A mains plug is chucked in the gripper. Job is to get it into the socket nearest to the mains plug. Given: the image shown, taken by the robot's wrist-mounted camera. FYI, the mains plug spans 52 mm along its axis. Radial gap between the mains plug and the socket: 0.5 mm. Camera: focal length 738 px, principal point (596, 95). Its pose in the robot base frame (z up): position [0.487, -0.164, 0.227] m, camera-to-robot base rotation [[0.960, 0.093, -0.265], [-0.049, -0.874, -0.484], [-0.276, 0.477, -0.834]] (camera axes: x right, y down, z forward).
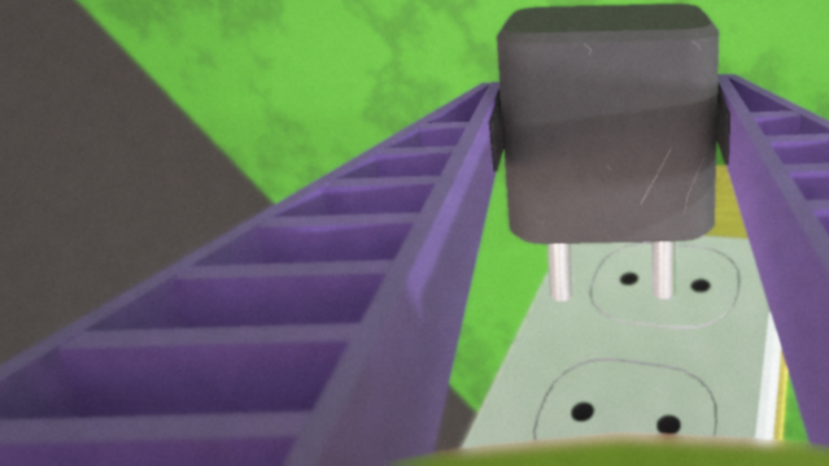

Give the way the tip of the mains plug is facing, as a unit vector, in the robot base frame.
[0.04, -0.98, 0.21]
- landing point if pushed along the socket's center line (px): (634, 429)
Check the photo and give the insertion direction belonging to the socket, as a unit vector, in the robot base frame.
[0.09, -1.00, 0.00]
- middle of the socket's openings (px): (624, 418)
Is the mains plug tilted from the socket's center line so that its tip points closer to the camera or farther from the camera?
closer
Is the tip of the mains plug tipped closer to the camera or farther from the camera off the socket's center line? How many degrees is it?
closer, 10°
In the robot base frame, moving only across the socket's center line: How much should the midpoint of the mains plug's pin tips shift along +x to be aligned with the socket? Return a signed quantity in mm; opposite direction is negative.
-2.7
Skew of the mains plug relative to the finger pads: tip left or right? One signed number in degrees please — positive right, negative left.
-1
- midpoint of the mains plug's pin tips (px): (613, 295)
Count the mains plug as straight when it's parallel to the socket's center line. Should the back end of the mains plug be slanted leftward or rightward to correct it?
It should be slanted leftward.
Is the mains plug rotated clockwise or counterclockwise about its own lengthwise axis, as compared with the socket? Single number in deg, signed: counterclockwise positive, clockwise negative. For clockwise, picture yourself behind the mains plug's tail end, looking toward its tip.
17
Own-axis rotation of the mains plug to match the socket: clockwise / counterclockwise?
clockwise
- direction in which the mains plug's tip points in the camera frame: [0.03, 0.96, 0.29]
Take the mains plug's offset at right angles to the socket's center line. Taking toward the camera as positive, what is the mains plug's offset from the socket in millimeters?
3.1 mm
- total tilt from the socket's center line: 12°
